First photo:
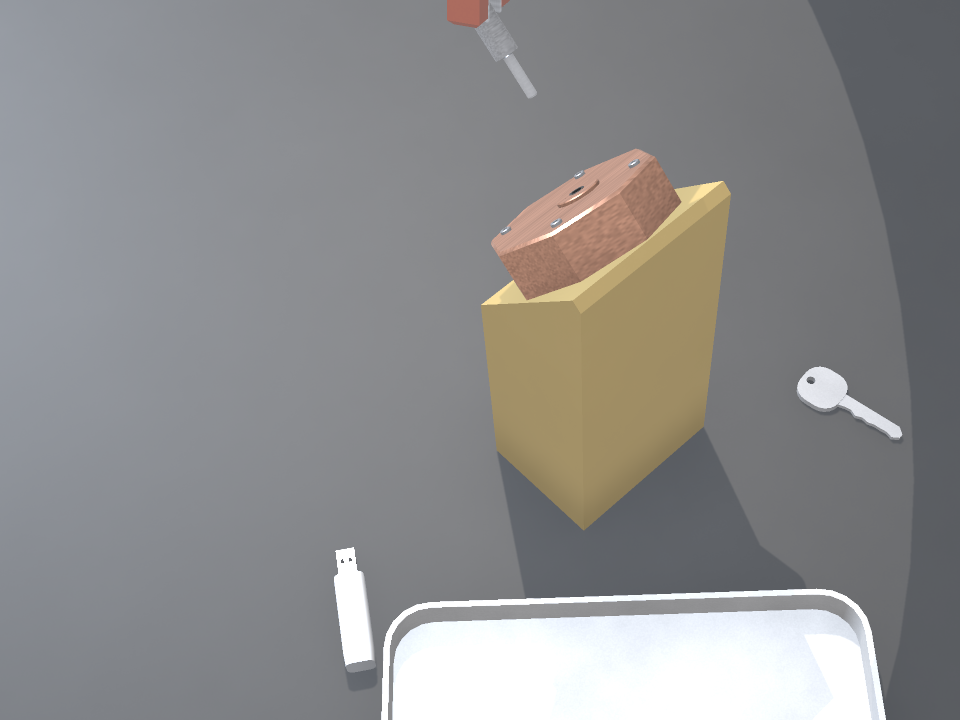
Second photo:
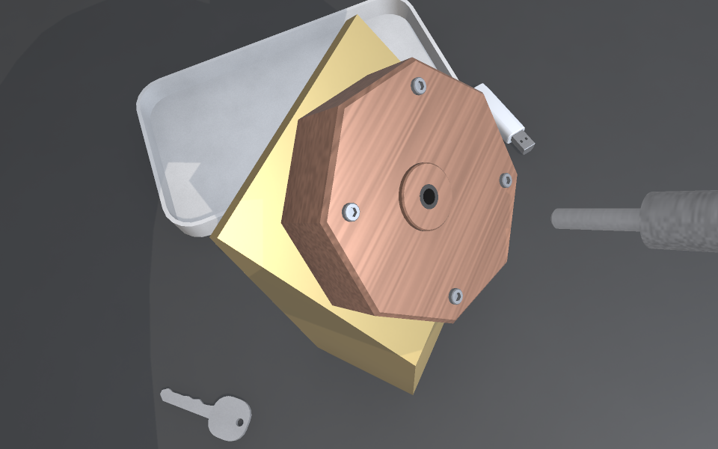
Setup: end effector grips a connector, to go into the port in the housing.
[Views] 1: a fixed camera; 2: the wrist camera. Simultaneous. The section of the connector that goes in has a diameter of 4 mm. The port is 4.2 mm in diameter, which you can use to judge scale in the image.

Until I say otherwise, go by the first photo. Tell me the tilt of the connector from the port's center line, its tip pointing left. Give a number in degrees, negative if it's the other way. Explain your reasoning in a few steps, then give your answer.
Tip at (533, 96)
30 mm back along its center line: (489, 26)
If it were straight, that would be at (490, 25)
The difference has a component of 1.4 px left
At about 2.78 px/mm, that's 1.4 / 2.78 = 0.5 mm
Its tail end leans asin(0.5 / 30) = 1° that way, so its tip points right
=> -1

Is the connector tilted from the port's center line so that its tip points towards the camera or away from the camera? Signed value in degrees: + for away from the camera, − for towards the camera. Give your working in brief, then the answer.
If it were straight, the connector would be seen about 83° from end-on
It's seen about 85° from end-on
Its tail end leans 85 - 83 = 2° away from the camera, so its tip points towards the camera
=> -2

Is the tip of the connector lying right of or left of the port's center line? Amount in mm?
4.4 mm right

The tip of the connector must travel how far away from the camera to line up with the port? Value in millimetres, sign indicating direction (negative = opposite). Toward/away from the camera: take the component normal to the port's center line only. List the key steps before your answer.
The first photo: tip at (533, 96), port at (576, 190)
The second photo: tip at (554, 218), port at (429, 196)
Let g be the gap along the axis, d the offset away from the first photo's camera, and s the offset to the right in the first photo
s ≈ 4.4 mm
In the first photo it looks 37.6 mm out along the axis: 0.98 g + 0.19 d = 37.6
In the second photo it looks 5.8 mm across the axis (down is positive): 0.9 d + 0.44 s = 5.8
Solving: g = 37.5 mm, d = 4.3 mm
=> -4.3

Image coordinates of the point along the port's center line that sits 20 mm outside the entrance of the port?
(548, 145)

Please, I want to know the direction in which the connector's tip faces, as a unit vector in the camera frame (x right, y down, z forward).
[0.54, 0.81, 0.22]

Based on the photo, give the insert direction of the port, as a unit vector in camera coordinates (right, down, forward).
[0.53, 0.81, 0.25]

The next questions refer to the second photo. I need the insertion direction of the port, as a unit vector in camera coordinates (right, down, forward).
[-0.58, 0.00, 0.81]

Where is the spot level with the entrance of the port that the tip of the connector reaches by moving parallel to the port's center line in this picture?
(424, 219)

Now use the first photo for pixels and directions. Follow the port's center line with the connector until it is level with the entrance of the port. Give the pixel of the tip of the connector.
(585, 182)

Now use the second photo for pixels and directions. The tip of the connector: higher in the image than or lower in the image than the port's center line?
Lower
